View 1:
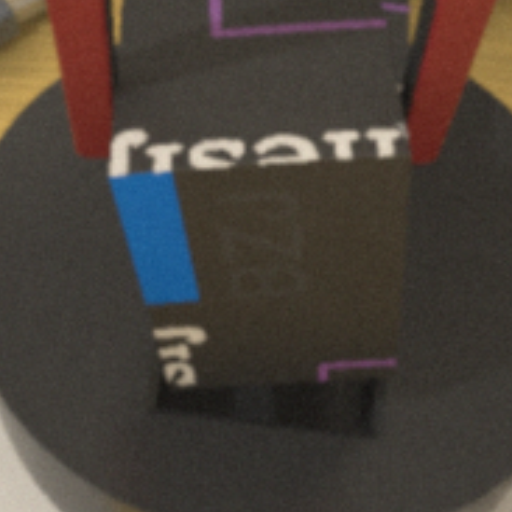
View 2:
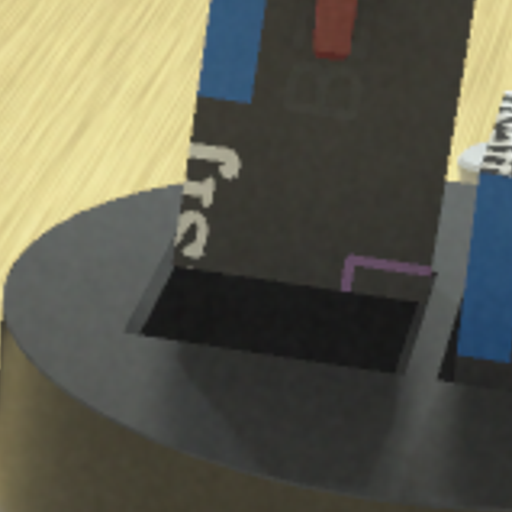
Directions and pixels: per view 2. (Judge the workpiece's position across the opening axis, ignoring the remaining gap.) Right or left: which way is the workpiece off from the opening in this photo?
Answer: It's off to the right.
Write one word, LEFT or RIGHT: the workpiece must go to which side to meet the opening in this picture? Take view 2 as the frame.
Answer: LEFT
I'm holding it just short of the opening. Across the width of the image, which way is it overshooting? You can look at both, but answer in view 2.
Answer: To the right.
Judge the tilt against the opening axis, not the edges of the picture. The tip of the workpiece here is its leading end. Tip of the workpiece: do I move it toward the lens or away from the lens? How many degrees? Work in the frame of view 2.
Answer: Away from the lens, 8°
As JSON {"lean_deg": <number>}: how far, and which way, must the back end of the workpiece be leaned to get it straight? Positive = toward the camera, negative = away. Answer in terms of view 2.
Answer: {"lean_deg": 8}
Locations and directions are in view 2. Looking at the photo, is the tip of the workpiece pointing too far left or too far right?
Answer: It's pointing too far left.
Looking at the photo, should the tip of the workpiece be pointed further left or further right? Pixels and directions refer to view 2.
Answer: It should be pointed further right.
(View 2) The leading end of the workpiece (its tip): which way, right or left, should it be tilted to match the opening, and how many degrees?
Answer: Right, 3°
